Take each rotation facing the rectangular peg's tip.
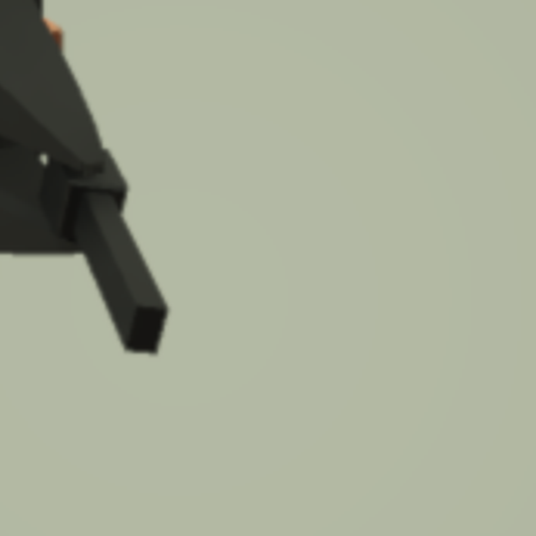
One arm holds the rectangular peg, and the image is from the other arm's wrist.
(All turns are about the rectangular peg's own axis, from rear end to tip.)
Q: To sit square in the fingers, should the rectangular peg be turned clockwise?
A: No
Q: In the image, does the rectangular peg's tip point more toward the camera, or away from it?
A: Toward
